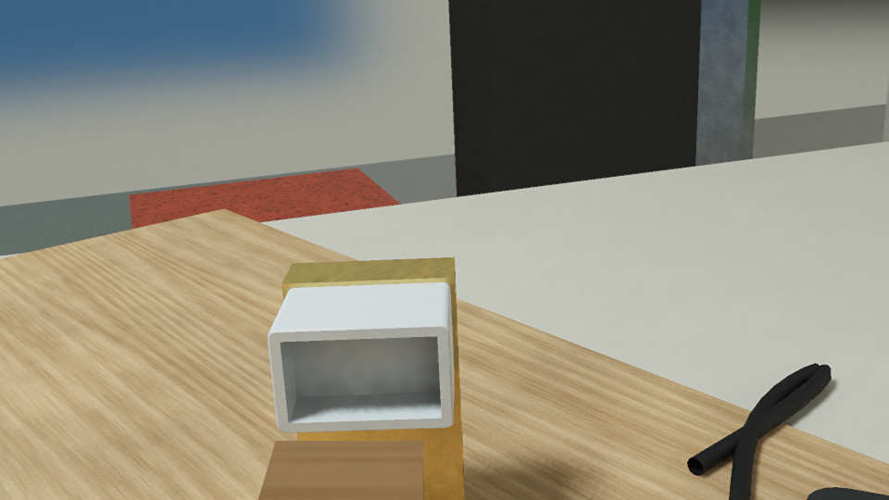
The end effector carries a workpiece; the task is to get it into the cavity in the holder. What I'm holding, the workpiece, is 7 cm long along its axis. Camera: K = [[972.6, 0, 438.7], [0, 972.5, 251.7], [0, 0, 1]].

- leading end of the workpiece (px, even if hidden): [350, 471]
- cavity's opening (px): [361, 380]
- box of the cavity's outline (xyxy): [279, 336, 441, 423]
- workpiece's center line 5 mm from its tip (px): [348, 486]
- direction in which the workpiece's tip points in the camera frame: [-0.01, -0.32, 0.95]
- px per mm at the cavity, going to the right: 5.0
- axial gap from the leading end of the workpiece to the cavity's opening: 24.9 mm
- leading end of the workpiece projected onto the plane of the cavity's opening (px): [363, 407]
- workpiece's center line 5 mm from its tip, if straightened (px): [347, 486]

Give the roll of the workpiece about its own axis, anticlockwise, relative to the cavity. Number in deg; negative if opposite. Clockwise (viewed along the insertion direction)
-2.7

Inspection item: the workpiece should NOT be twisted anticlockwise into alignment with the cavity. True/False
False

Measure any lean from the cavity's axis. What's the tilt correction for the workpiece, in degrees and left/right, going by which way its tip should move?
1.6° right

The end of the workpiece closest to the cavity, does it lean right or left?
It leans left.

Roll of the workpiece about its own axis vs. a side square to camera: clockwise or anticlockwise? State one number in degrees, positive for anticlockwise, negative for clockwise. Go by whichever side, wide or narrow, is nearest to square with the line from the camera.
8.7

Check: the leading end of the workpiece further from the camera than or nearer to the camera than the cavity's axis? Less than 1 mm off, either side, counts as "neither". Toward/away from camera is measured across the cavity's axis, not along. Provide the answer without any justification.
further
